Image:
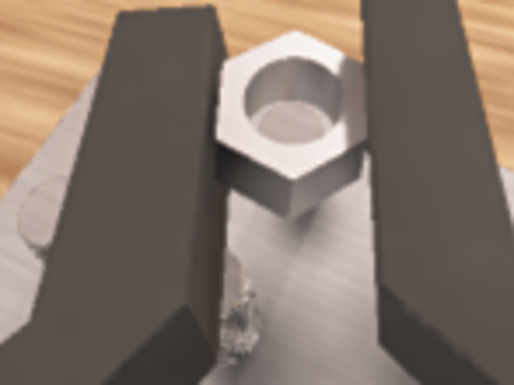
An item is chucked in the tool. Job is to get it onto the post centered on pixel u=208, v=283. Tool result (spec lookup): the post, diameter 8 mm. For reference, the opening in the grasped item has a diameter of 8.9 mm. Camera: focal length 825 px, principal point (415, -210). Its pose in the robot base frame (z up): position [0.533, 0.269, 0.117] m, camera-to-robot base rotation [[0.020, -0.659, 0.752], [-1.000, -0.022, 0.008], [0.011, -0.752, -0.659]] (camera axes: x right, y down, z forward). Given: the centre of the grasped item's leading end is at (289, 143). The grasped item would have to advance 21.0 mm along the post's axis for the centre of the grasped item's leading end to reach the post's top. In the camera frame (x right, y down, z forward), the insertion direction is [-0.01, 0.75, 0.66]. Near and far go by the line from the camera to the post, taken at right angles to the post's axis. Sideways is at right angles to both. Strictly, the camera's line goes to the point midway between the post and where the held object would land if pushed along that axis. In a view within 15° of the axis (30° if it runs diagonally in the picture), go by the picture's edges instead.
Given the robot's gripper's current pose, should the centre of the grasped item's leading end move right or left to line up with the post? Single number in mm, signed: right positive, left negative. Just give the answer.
-11.0

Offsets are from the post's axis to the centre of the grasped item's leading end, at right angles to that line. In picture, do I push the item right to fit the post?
No

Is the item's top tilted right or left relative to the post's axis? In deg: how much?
right, 10°

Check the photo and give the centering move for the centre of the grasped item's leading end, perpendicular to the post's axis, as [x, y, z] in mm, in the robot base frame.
[-5.1, 9.7, 0.0]

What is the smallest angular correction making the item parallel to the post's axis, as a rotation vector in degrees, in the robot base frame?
[-8, -7, 0]

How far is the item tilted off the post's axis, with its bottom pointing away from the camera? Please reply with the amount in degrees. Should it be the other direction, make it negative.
-3

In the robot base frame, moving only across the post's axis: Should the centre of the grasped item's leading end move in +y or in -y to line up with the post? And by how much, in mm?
+y, 9.7 mm

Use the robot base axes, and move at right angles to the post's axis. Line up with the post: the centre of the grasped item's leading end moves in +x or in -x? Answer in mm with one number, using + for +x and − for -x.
-5.1

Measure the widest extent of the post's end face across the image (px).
85 px

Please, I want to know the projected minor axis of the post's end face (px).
69 px

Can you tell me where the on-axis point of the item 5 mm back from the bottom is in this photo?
(293, 111)

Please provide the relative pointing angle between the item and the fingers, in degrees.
97°

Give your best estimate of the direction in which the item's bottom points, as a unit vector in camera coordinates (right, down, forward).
[-0.15, 0.82, 0.56]

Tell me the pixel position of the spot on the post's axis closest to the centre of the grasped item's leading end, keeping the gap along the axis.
(171, 197)

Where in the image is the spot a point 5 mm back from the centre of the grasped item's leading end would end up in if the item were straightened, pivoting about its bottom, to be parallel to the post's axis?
(284, 116)

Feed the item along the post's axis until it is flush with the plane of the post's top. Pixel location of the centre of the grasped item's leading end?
(306, 233)
